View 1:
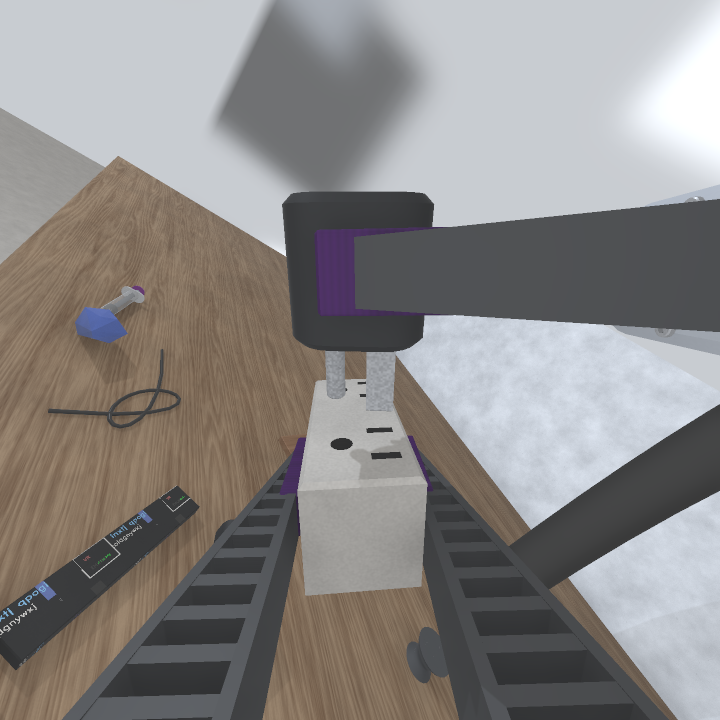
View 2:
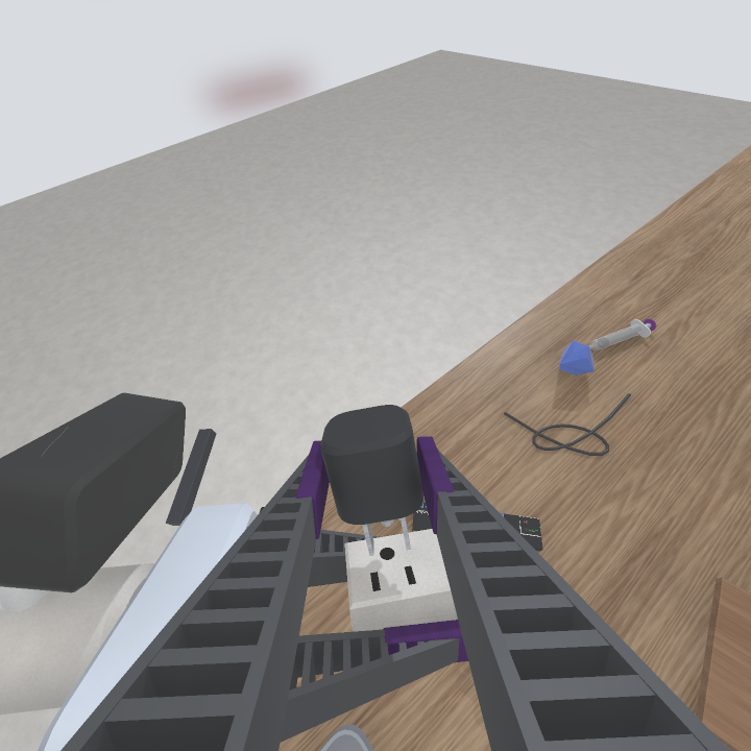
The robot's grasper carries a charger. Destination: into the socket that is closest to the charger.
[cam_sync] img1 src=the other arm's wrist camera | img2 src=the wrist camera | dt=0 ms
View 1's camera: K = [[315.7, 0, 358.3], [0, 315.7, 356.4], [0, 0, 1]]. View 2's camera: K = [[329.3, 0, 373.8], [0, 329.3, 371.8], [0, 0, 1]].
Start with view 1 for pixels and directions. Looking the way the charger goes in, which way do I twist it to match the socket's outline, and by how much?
Counterclockwise, 7°
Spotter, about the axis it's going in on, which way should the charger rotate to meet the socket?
Counterclockwise
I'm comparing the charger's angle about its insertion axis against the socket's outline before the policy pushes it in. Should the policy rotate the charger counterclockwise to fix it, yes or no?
Yes.
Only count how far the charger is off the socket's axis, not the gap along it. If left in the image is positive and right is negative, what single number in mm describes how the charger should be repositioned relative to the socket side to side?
-1.1 mm
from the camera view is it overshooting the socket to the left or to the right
to the left
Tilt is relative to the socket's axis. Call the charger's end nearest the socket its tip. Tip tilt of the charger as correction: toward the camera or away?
As correction, the tip should be tilted 7° toward the camera.
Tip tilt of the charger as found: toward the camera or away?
As found, the tip is tilted 7° away from the camera.
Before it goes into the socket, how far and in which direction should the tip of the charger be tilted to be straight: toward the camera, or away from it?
7° toward the camera
